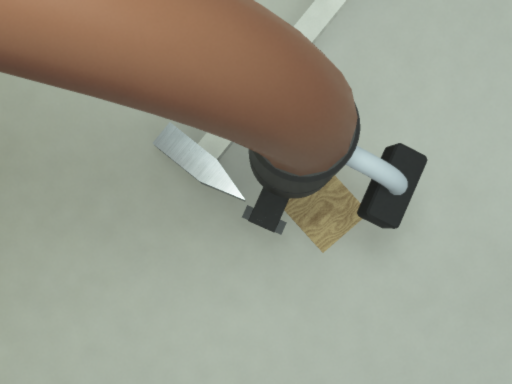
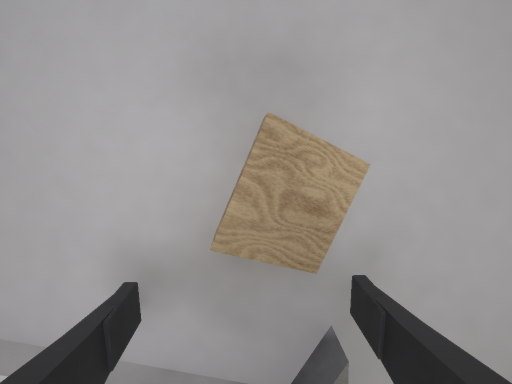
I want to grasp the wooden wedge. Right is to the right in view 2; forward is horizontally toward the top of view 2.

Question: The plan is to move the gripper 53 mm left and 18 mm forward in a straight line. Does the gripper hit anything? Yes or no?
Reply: Yes
